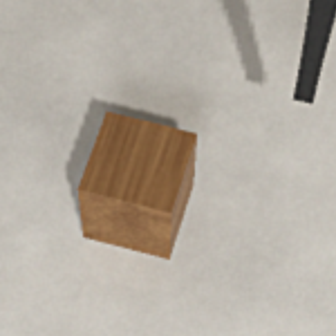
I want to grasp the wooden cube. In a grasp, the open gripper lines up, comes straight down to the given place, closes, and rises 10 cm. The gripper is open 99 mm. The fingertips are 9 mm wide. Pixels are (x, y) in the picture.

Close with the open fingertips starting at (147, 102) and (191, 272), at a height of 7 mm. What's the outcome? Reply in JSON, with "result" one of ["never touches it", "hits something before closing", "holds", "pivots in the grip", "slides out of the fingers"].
{"result": "slides out of the fingers"}
